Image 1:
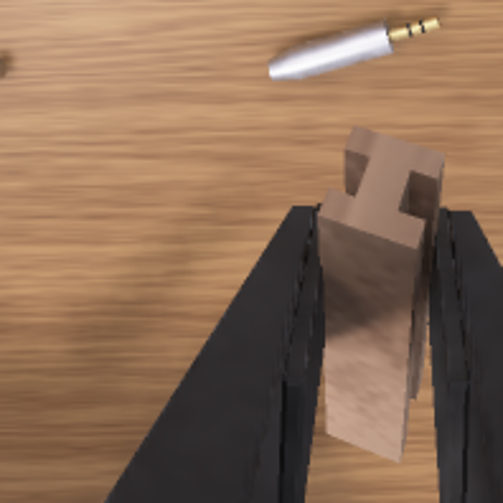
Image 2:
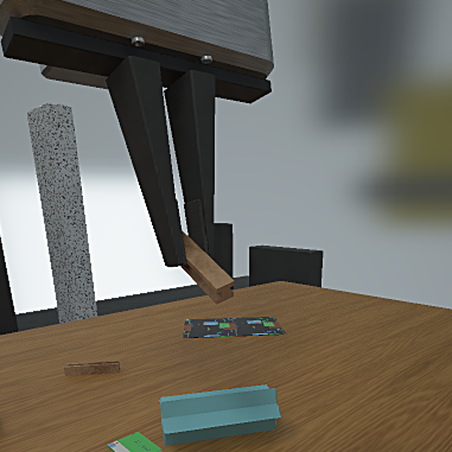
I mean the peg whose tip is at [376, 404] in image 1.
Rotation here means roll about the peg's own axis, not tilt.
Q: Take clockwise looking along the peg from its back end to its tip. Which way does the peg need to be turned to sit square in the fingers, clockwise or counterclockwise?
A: counterclockwise
